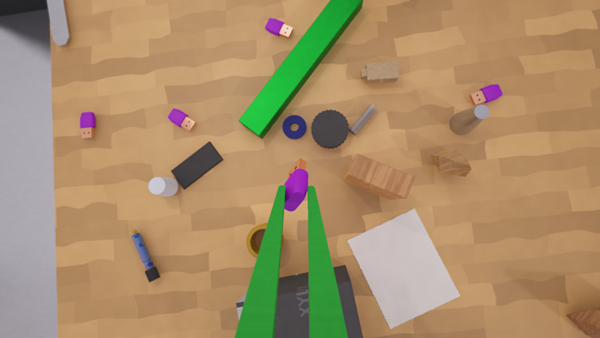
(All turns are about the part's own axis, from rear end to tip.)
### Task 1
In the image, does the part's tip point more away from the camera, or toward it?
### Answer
away
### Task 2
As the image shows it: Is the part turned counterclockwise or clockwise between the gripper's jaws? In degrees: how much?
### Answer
31° clockwise
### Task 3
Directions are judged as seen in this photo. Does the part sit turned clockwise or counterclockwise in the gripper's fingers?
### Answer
clockwise
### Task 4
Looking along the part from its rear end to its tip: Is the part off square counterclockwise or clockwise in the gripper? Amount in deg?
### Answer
31° clockwise
